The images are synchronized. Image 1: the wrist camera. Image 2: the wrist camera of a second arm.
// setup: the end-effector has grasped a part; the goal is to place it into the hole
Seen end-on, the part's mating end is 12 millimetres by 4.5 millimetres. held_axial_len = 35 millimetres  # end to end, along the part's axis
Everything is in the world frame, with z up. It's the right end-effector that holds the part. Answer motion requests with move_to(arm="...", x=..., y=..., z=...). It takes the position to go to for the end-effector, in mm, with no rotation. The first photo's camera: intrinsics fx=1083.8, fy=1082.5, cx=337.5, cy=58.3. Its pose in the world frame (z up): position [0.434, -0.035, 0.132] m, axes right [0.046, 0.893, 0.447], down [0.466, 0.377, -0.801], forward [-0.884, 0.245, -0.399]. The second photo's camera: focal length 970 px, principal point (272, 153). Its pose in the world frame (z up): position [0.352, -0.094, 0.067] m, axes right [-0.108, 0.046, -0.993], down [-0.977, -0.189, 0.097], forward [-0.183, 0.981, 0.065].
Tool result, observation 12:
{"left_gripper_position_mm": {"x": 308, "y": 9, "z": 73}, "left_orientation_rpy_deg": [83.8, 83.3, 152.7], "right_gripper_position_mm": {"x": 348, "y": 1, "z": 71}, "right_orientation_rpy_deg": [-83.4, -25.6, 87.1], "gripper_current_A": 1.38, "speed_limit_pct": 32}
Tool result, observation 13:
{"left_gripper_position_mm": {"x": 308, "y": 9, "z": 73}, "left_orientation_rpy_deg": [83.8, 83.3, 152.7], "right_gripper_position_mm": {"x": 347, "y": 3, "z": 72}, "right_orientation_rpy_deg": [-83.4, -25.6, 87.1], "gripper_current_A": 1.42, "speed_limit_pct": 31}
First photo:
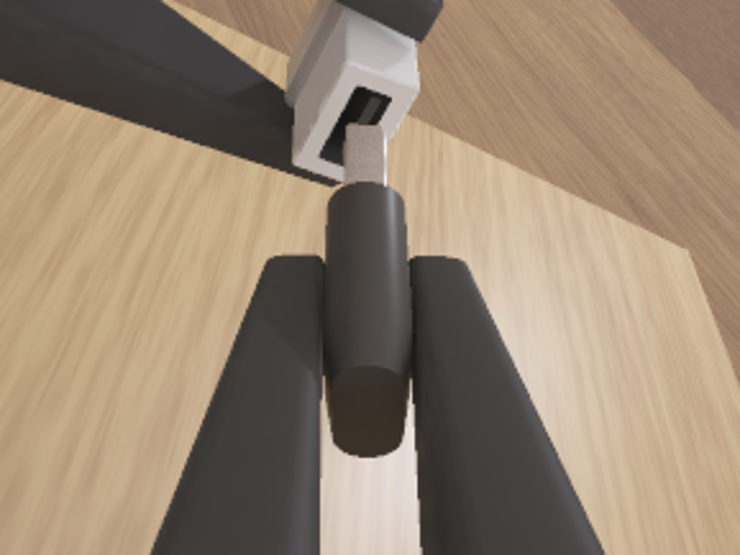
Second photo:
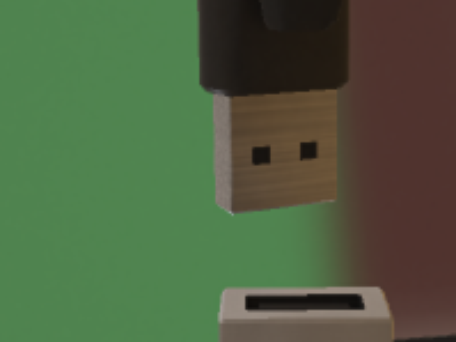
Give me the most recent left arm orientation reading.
[83.8, 83.3, 152.7]

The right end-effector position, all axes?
{"x": 347, "y": 3, "z": 72}
